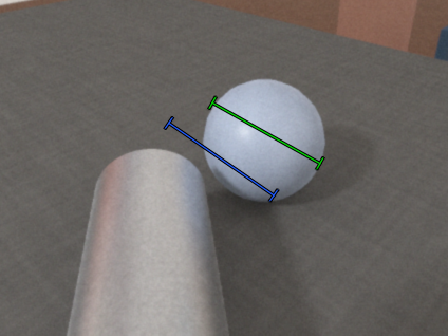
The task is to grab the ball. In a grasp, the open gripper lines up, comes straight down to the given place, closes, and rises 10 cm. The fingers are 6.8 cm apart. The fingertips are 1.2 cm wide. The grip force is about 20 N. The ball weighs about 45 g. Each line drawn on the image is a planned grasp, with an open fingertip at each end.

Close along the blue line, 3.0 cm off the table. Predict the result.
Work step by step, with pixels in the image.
Open fingertips: (168, 123) and (273, 195)
Way in: clear.
The fingers overlap it by 1.2 cm from their tips.
They meet a corner or a slope.
That's too steep for friction to hold.
Answer: It slips out as the fingers close.
